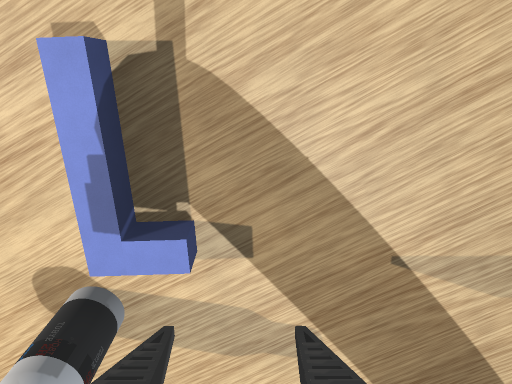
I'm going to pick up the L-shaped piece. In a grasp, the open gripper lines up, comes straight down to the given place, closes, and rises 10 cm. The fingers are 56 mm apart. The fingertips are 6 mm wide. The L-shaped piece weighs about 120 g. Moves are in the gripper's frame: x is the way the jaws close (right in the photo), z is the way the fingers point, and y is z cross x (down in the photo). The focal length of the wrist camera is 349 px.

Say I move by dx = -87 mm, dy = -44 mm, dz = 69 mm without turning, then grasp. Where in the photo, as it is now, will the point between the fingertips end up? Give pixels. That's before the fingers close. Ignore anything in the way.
(95, 191)

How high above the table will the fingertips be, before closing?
24 mm

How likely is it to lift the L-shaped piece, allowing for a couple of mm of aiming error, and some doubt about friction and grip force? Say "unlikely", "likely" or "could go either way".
likely

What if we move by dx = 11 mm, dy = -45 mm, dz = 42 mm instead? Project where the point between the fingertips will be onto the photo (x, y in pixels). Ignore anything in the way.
(258, 206)

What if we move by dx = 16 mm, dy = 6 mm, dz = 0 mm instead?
(267, 342)

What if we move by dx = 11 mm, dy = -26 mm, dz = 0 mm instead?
(257, 282)

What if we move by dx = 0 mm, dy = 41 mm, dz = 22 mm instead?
(238, 361)
